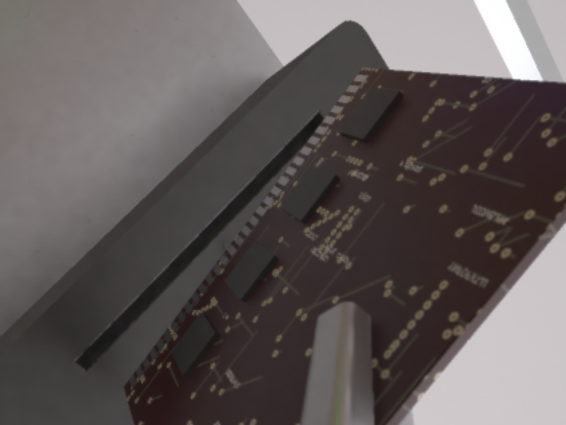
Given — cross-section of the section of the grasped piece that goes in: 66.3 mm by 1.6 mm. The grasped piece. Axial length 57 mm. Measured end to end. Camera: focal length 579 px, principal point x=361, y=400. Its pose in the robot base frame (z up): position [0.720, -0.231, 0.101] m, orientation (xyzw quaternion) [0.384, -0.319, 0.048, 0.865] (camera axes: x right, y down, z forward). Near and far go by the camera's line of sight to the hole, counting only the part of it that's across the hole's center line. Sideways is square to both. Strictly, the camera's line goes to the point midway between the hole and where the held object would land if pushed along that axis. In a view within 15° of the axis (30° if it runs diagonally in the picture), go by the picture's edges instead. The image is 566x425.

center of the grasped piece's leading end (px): x=241, y=235
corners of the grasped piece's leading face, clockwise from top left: x=357, y=73, x=363, y=81, x=135, y=384, x=127, y=380
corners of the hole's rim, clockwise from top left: x=317, y=113, x=324, y=123, x=89, y=367, x=77, y=358
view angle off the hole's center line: 20°
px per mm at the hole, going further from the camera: 5.2
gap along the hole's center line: 12 mm
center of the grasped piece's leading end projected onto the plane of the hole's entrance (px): x=217, y=241
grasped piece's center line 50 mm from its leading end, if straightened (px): x=435, y=189
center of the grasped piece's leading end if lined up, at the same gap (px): x=236, y=223
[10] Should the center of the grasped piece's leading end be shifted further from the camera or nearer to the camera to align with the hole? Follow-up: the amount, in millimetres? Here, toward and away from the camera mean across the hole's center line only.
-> 0 mm
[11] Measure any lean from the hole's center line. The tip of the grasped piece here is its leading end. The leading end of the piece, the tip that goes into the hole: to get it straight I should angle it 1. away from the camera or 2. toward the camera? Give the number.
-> 2
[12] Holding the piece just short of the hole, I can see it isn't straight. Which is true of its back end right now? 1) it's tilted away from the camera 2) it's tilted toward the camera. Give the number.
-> 2
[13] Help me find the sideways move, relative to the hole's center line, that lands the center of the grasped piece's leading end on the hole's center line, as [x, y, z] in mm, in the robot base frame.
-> [0.4, -0.6, -2.0]
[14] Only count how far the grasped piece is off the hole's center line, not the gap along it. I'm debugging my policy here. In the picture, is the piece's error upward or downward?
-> Downward
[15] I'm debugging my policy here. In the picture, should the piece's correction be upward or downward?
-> Upward
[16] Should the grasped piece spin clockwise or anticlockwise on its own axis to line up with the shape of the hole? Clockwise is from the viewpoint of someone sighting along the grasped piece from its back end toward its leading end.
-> clockwise
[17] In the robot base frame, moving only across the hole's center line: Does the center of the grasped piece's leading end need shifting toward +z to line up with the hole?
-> no
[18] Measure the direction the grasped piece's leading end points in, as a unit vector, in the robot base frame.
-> [-0.59, -0.79, -0.18]
